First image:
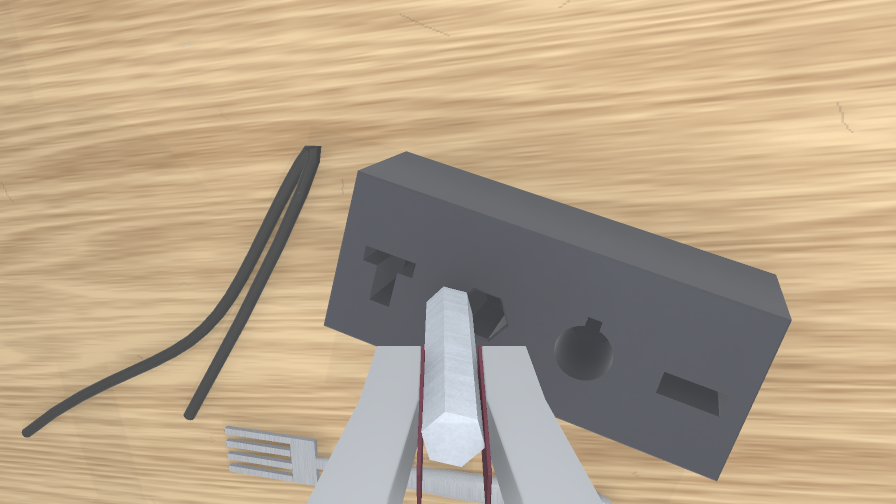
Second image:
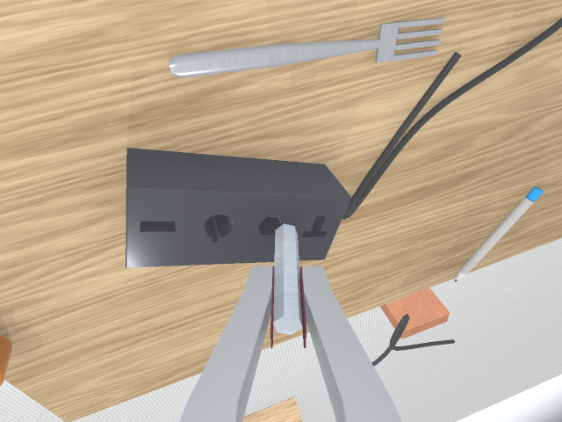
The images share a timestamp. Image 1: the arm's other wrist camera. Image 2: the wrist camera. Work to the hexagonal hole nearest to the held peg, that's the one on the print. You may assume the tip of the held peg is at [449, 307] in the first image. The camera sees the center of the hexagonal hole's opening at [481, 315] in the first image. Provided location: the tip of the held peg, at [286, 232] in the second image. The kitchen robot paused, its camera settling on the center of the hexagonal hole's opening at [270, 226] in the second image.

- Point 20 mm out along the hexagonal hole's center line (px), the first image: [459, 343]
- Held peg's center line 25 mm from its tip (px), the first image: [450, 351]
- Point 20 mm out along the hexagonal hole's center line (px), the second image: [282, 251]
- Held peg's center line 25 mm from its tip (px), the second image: [286, 264]
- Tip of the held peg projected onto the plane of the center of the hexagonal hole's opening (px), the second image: [284, 227]
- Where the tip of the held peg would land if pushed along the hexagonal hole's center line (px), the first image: [454, 302]

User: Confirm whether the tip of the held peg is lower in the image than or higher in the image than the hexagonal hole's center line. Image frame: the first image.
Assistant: Higher

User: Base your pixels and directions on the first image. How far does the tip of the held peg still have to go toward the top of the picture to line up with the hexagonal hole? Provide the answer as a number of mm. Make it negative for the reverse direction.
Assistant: -2.8

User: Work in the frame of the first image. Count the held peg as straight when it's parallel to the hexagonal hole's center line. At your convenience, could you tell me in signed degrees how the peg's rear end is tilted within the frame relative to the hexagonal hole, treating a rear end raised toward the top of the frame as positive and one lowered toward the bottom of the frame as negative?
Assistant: -3.7°

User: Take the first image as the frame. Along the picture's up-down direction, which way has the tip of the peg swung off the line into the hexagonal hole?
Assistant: Upward

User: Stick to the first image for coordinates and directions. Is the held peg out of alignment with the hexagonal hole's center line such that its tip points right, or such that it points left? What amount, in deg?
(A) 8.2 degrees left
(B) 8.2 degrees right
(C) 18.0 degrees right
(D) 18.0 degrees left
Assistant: D

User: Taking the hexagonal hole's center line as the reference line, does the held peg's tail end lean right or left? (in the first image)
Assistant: Right

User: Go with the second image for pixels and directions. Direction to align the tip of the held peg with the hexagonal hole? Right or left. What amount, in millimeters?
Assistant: Left, 6.3 mm

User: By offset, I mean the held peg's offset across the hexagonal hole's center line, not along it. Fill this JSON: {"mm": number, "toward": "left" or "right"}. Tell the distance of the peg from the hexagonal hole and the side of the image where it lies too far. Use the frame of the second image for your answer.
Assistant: {"mm": 6.3, "toward": "right"}

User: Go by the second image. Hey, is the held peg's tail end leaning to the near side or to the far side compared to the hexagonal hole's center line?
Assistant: Near side

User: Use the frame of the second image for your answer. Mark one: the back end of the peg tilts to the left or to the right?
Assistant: left

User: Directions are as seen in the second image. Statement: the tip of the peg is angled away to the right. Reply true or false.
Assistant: true

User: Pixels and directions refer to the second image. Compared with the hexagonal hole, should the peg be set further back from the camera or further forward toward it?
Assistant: Further forward

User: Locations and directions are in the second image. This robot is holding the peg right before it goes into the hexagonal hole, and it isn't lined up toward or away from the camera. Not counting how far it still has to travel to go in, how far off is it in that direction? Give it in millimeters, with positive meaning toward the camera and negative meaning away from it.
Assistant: -5.1 mm
